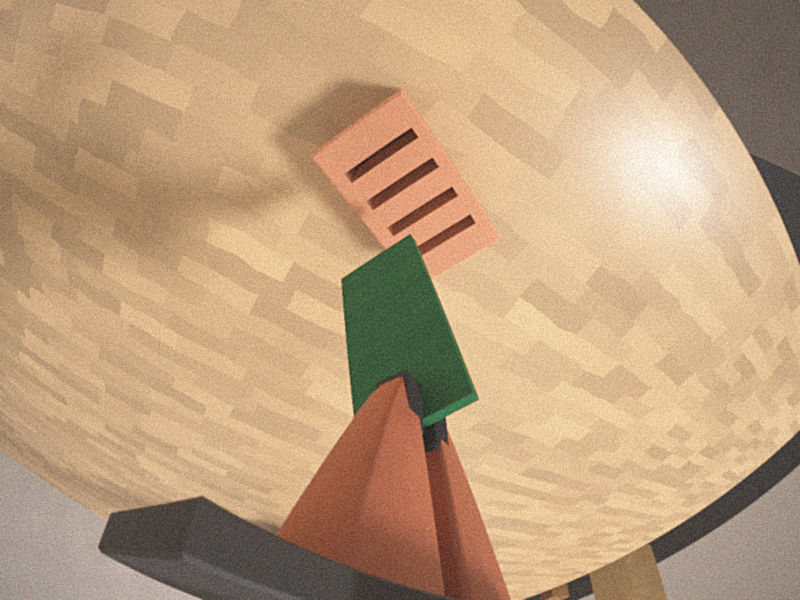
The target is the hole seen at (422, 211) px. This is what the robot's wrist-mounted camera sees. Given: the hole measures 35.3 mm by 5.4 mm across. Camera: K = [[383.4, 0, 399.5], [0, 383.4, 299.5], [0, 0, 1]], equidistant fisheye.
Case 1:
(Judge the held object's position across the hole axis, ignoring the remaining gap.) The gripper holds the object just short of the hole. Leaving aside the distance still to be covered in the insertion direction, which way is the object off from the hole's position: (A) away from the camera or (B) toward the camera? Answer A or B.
A
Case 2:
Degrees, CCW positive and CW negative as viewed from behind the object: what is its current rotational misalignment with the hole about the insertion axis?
-2°
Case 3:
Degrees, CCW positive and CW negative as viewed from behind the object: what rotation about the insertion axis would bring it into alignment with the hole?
2°
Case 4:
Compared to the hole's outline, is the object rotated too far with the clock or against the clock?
with
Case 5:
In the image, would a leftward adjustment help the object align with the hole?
No
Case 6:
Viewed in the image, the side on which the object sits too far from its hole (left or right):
Left
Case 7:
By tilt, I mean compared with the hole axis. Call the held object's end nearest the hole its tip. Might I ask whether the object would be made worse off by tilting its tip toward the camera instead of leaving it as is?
Yes
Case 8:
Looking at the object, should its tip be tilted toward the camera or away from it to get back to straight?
away
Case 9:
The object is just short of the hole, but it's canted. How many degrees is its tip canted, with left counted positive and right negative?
+10°
